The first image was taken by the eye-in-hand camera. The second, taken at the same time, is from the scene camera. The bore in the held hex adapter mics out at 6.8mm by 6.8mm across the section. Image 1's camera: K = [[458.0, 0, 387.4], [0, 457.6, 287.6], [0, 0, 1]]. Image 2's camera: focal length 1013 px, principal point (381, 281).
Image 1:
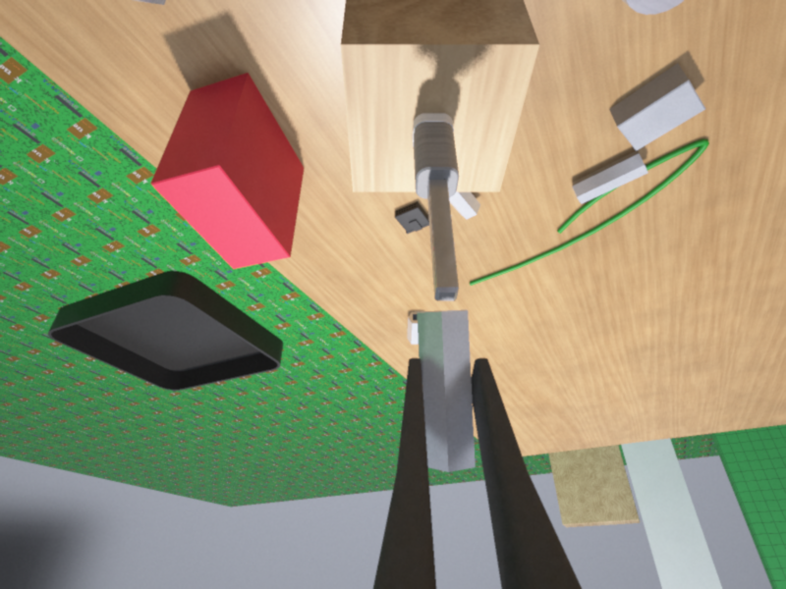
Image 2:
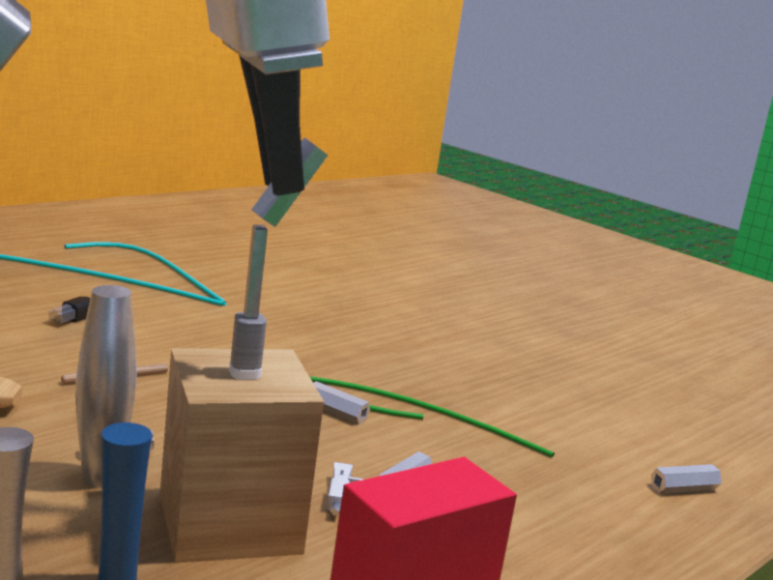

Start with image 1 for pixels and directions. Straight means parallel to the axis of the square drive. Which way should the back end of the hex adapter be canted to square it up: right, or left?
It should be canted right.

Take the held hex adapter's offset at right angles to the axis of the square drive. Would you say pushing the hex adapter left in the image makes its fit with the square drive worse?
Yes

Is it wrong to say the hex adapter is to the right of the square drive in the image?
Yes

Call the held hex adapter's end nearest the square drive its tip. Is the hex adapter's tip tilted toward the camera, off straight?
Yes.

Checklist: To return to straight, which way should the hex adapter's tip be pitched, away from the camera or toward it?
The tip should be pitched 31.6° away from the camera.

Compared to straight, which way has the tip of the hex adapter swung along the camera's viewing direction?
Toward the camera
